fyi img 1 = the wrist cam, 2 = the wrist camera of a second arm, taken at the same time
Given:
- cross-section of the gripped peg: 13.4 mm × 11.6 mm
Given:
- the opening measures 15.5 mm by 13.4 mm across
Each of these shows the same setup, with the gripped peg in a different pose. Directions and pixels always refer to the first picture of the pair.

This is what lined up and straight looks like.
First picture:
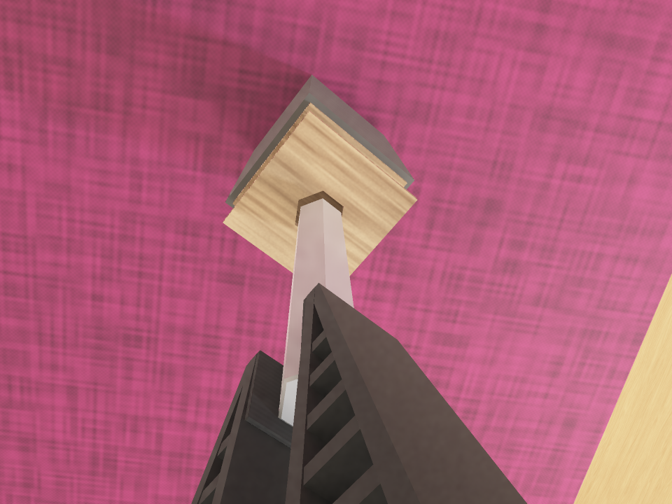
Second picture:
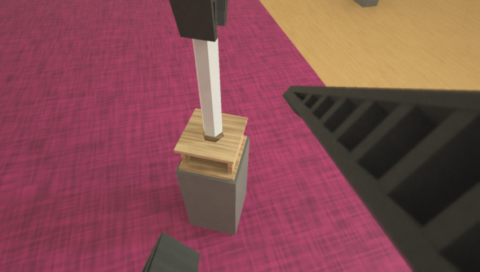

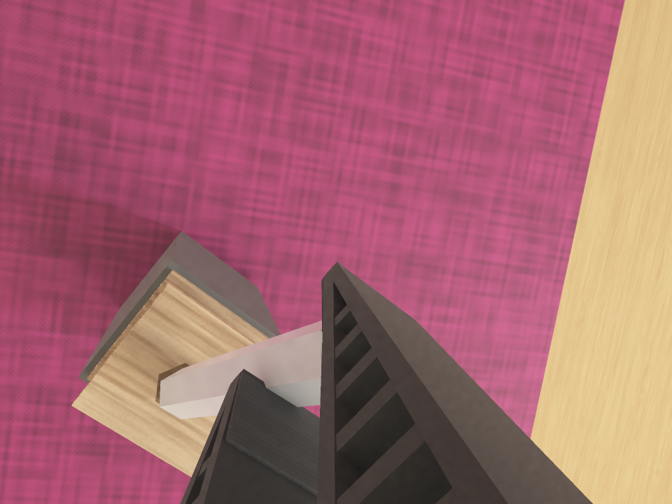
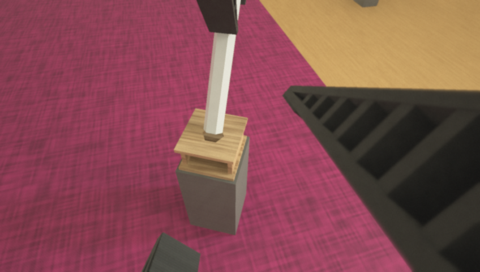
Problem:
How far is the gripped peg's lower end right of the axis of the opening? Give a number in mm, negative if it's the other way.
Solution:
0
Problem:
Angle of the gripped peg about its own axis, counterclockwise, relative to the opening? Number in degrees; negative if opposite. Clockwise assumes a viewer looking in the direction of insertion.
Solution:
+2
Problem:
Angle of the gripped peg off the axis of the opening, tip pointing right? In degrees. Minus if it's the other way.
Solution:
-17
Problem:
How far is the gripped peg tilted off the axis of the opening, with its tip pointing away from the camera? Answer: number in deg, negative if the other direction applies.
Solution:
+26
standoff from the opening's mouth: 3 mm

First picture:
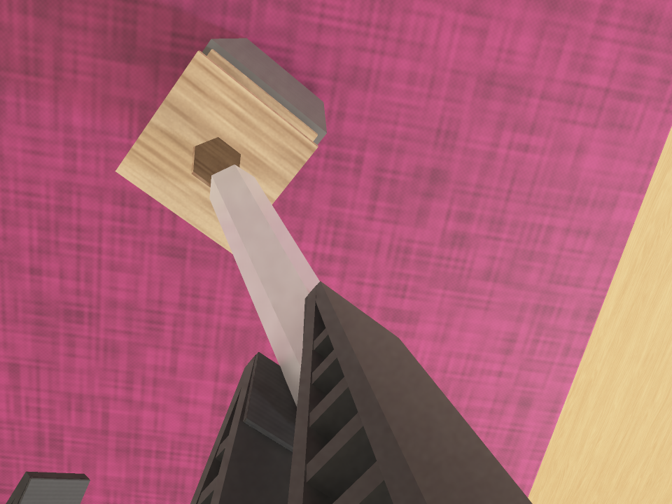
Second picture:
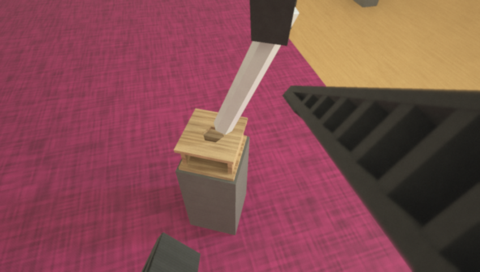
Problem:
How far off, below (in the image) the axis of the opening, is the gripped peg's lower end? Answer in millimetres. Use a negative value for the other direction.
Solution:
+4
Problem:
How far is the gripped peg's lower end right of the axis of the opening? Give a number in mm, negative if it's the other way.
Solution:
+5
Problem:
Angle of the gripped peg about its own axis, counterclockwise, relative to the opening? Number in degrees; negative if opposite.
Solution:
0
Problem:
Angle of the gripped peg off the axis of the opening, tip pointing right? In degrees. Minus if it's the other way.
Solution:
-19
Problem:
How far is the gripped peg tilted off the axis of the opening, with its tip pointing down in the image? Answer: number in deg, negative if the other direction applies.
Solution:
-9
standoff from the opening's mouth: 9 mm

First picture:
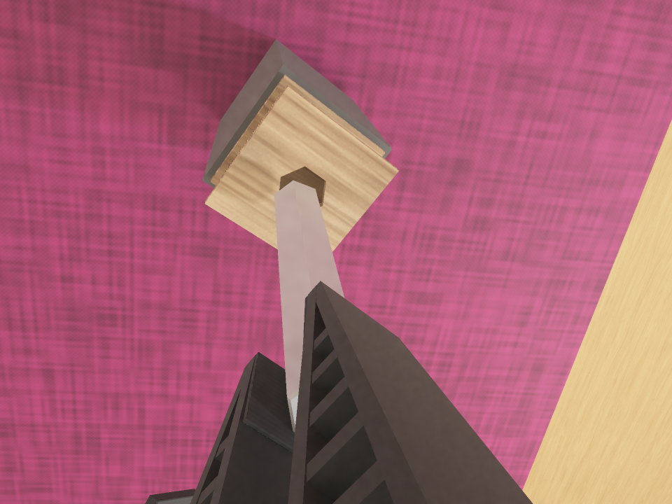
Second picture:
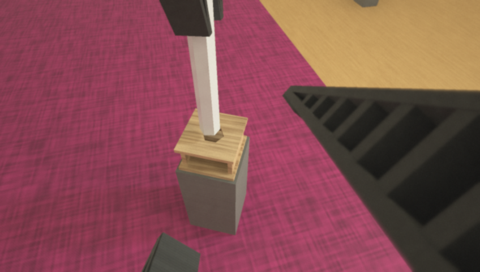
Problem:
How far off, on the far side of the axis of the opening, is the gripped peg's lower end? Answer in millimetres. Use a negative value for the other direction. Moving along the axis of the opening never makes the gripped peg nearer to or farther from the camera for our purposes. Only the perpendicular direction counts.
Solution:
0
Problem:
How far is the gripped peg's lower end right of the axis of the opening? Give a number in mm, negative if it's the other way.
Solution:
-2
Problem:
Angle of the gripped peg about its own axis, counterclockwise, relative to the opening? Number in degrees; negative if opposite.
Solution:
+14
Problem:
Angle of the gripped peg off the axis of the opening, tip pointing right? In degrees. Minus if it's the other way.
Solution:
0
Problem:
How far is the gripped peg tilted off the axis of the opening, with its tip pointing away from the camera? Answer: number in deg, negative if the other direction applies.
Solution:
0
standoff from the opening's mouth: 7 mm

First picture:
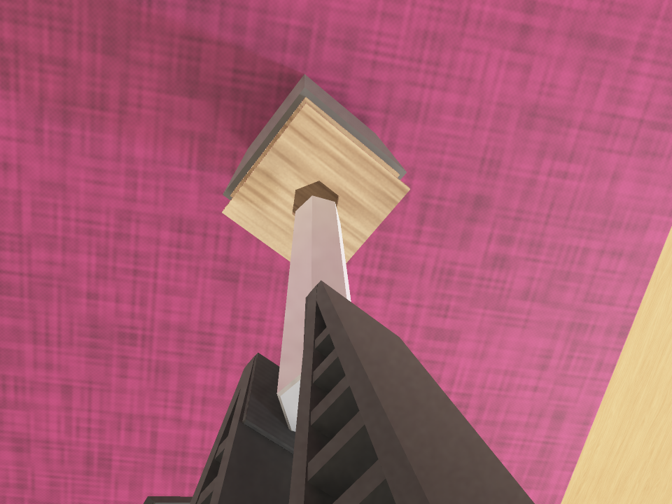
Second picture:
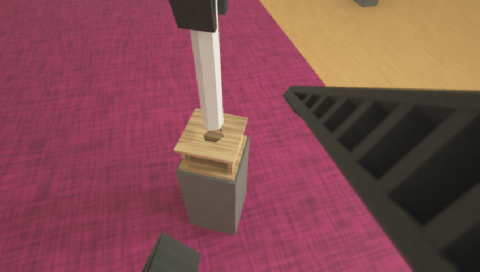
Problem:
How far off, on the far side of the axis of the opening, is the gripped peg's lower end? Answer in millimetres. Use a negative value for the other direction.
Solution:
+1
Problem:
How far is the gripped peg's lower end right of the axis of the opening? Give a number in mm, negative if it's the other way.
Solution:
0
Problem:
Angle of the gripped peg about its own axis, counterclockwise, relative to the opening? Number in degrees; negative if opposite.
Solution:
+23
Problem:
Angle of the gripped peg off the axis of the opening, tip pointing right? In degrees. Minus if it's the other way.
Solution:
+1
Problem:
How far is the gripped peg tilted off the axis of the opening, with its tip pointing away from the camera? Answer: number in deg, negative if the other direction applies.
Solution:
-1
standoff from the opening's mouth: 10 mm

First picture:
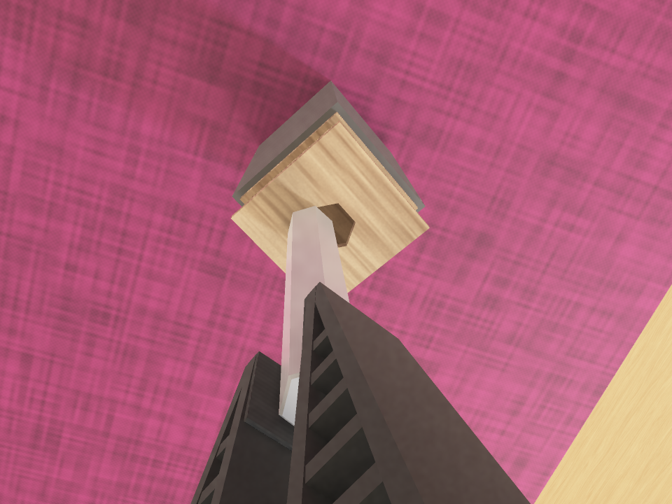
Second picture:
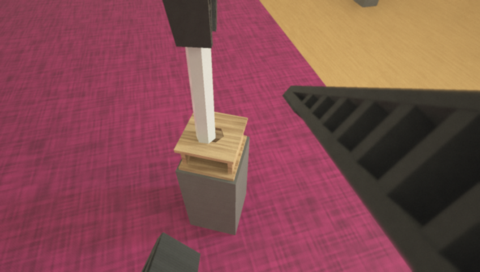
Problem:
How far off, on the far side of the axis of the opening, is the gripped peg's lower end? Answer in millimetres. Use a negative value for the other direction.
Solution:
0
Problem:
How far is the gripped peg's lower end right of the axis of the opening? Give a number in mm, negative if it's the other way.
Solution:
-6
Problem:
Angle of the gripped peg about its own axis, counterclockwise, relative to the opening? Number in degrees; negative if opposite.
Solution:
+5
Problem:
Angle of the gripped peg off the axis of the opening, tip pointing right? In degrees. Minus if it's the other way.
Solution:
-2
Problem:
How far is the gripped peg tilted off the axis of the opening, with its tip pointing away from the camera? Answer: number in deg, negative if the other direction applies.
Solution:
+2
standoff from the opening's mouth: 0 mm
